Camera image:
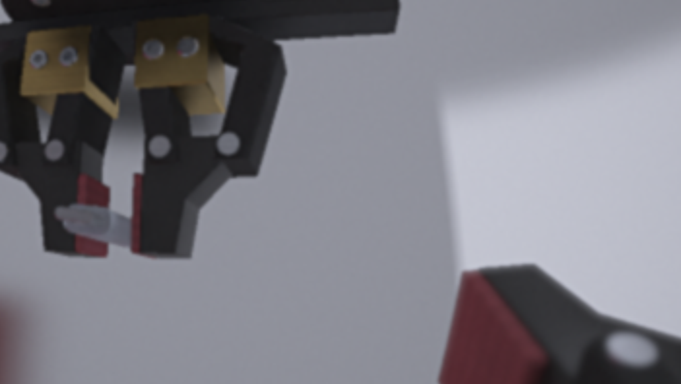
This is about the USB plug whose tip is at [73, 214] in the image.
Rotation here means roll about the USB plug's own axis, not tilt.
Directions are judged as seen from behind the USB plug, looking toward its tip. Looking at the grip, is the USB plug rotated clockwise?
no
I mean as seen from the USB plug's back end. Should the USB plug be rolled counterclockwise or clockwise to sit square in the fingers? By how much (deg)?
clockwise, 7 degrees
